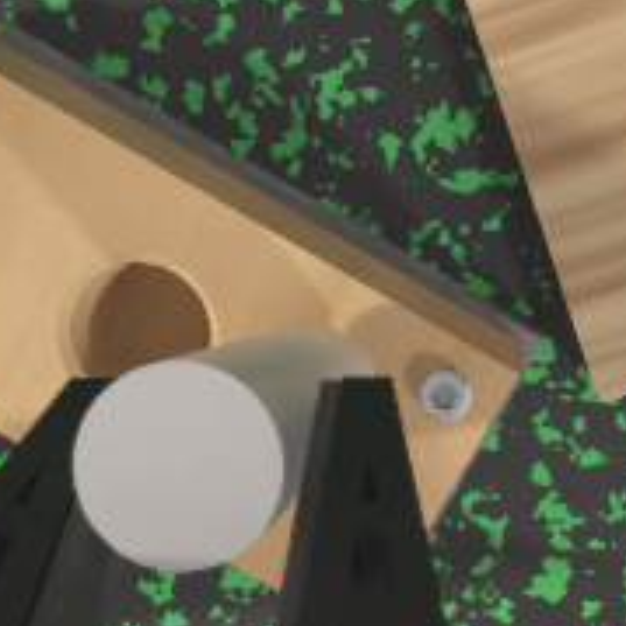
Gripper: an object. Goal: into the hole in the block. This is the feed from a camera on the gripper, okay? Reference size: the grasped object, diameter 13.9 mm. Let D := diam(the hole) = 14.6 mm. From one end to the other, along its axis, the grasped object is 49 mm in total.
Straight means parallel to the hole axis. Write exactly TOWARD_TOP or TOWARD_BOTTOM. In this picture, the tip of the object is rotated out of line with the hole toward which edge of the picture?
TOWARD_BOTTOM

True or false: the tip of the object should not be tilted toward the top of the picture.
False

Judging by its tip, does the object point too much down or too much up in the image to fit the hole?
down

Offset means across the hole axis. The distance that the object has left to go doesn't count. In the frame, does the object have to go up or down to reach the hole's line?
It has to go up in the frame.

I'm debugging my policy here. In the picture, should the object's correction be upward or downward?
Upward

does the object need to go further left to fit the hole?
yes
